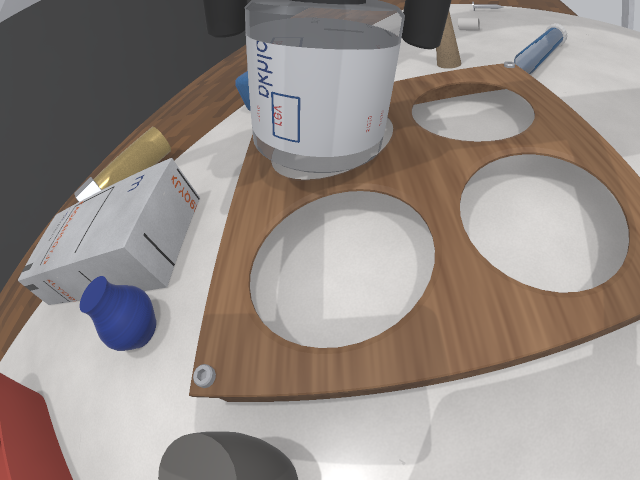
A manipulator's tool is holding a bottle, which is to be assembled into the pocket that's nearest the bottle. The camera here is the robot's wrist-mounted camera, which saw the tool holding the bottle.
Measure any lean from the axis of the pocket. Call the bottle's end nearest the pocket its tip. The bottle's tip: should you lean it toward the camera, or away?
toward
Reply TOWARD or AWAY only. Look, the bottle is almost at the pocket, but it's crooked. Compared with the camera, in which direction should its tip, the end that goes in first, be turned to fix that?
TOWARD
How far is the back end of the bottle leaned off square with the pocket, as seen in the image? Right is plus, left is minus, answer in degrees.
20°
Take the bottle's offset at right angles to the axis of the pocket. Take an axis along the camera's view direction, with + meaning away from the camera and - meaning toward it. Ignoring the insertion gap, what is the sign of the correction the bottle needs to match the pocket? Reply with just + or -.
+
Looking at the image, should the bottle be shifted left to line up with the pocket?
No
